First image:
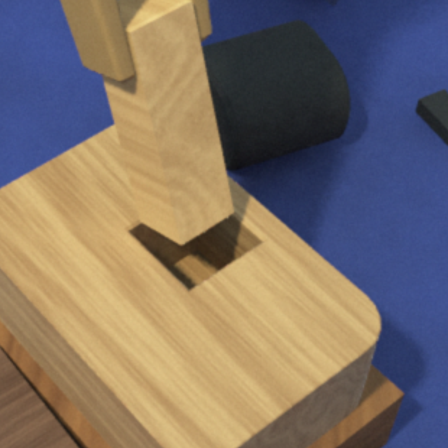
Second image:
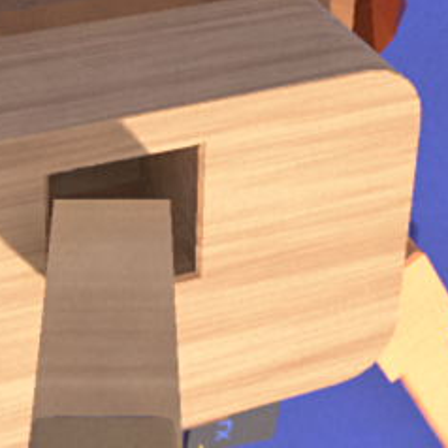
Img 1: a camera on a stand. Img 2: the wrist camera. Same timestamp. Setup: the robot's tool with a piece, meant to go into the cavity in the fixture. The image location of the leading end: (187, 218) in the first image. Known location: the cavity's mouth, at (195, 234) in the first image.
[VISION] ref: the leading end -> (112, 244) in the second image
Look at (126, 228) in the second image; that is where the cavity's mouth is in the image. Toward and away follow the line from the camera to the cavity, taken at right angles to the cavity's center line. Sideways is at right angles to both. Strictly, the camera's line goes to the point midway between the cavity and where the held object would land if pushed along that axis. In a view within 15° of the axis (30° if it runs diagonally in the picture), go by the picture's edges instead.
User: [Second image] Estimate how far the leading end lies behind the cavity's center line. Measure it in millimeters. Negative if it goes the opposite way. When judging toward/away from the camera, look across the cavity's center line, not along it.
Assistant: -1.3

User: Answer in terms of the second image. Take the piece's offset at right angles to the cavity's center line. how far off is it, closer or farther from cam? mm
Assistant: closer, 1.3 mm

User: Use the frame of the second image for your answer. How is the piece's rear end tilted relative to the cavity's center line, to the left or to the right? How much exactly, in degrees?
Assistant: 18° left

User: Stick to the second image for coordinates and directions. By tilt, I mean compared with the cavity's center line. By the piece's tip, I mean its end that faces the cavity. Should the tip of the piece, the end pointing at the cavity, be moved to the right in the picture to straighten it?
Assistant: No

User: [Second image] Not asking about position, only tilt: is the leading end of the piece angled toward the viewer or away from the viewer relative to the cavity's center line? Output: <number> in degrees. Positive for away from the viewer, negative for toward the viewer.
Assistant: 9

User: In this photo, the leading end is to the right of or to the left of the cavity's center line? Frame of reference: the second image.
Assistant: left

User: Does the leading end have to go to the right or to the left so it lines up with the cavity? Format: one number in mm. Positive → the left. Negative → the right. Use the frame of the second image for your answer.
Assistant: -3.1
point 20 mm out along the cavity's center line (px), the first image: (197, 180)
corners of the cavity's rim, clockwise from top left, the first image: (128, 229), (200, 184), (263, 239), (189, 288)
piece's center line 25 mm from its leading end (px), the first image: (167, 133)
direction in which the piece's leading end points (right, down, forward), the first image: [0.21, 0.79, 0.58]
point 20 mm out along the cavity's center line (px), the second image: (175, 314)
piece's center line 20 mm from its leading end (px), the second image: (110, 338)
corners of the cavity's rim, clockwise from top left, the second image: (48, 177), (201, 146), (197, 274), (52, 309)
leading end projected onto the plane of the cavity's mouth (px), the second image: (106, 232)
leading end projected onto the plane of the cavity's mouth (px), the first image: (187, 226)

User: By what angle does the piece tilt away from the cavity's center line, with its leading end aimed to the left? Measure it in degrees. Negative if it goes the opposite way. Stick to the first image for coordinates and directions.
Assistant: -12

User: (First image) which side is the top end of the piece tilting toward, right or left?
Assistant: left
